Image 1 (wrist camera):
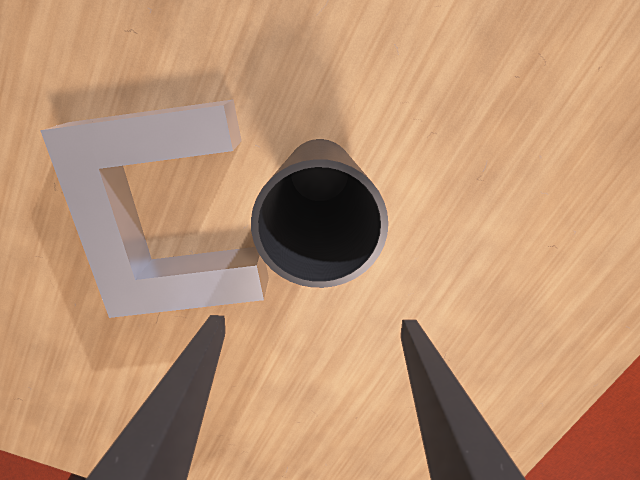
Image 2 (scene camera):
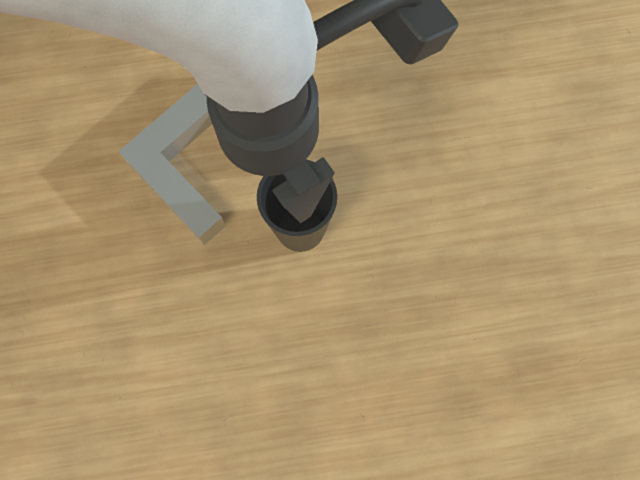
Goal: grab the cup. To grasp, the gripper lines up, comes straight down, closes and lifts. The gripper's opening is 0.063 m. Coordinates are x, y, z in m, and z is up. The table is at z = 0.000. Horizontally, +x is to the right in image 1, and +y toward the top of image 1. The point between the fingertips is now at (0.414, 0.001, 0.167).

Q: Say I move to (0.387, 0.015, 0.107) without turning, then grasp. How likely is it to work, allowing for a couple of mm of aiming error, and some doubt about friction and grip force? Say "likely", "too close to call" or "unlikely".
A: unlikely

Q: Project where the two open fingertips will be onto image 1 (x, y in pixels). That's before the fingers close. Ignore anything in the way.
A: (190, 227) and (325, 230)

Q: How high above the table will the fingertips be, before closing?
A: 0.107 m
